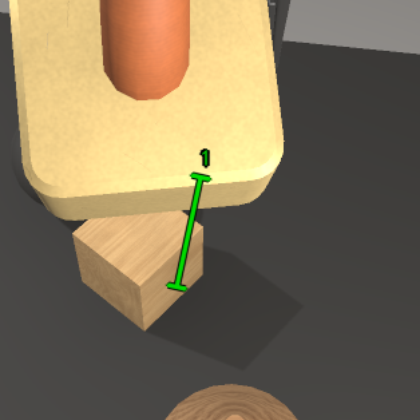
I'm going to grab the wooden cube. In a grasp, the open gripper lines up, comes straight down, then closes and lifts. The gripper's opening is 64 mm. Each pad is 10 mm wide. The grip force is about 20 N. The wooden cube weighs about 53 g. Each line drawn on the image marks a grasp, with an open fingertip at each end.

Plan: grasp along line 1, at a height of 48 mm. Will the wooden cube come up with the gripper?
No
